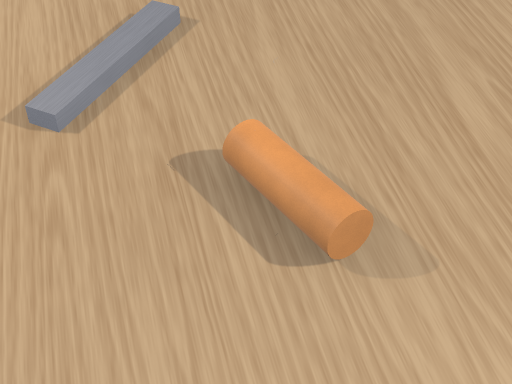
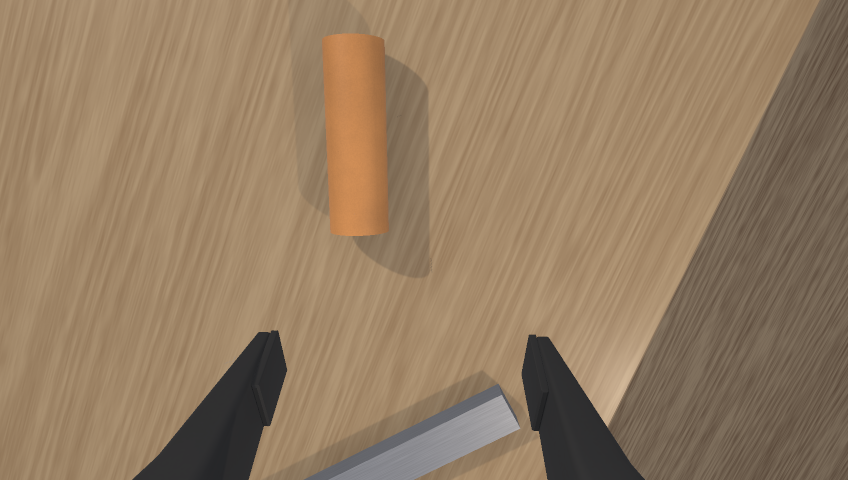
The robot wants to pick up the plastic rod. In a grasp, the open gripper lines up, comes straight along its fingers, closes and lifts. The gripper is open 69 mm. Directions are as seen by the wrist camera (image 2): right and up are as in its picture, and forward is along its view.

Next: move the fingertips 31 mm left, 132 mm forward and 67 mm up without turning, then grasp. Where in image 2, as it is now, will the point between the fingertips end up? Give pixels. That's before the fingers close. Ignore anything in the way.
(358, 176)

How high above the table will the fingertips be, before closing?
11 mm

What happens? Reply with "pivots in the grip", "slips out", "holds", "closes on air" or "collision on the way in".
holds
